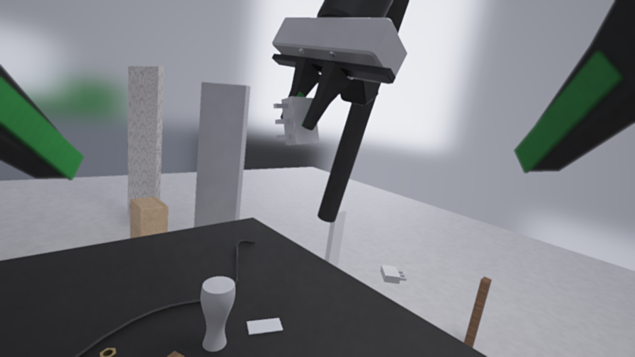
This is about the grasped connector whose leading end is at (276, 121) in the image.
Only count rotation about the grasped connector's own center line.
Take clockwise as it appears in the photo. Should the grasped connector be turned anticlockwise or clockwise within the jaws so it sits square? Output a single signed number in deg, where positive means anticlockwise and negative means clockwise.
-19
